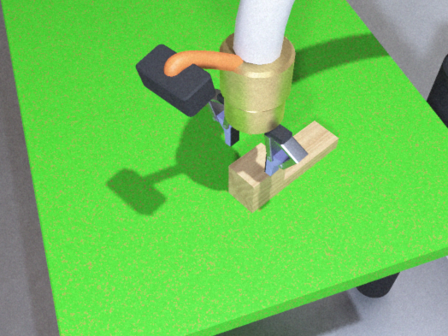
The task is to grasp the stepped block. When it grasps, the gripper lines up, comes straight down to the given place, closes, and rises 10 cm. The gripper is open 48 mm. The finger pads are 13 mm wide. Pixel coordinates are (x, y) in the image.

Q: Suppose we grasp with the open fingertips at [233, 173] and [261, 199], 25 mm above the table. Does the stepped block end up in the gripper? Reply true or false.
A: true
